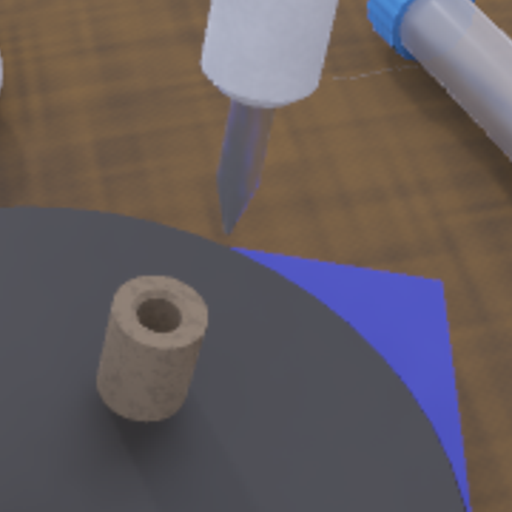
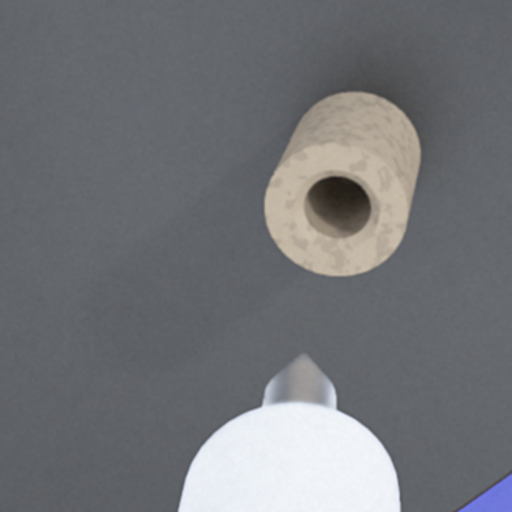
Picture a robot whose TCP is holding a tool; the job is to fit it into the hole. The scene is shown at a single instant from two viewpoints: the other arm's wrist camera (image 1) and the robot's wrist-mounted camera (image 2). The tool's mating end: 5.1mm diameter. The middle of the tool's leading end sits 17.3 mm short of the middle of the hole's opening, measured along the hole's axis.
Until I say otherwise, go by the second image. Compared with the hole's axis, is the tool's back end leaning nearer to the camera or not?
yes
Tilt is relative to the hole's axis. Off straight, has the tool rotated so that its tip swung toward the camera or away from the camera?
Away from the camera
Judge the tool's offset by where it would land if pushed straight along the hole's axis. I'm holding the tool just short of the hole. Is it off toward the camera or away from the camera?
It's off away from the camera.
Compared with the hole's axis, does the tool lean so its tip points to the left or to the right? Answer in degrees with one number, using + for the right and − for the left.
-5
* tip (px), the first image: [227, 232]
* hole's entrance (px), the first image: [160, 311]
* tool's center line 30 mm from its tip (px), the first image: [272, 11]
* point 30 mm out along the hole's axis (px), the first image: [205, 136]
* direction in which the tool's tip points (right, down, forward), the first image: [-0.19, 0.75, 0.64]
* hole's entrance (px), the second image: [336, 210]
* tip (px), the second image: [303, 357]
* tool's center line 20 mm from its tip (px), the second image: [293, 481]
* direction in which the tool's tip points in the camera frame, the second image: [-0.15, -0.25, 0.96]
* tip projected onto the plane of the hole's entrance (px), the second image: [332, 267]
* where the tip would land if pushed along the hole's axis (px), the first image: [199, 326]
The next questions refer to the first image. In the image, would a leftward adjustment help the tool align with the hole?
Yes
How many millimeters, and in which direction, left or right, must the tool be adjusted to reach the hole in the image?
5.4 mm, left
